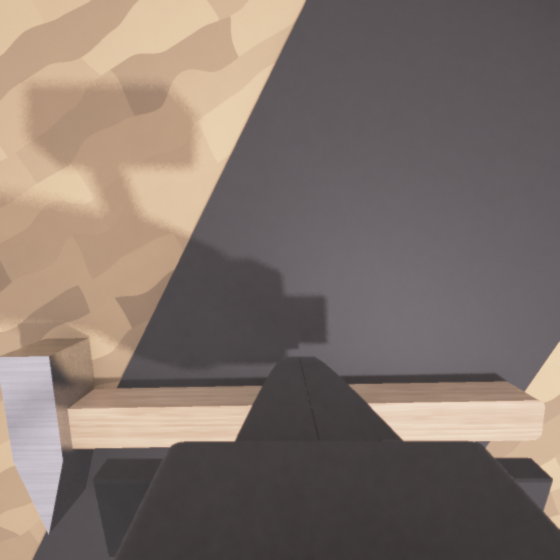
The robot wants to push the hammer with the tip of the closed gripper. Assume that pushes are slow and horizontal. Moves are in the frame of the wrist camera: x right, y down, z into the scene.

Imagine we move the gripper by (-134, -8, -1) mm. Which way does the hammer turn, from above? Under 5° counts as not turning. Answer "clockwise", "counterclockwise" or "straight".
counterclockwise

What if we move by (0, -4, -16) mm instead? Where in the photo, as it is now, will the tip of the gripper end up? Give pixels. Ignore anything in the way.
(301, 362)

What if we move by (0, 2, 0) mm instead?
(298, 363)

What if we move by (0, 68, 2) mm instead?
(298, 493)

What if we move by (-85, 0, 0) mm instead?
(130, 360)
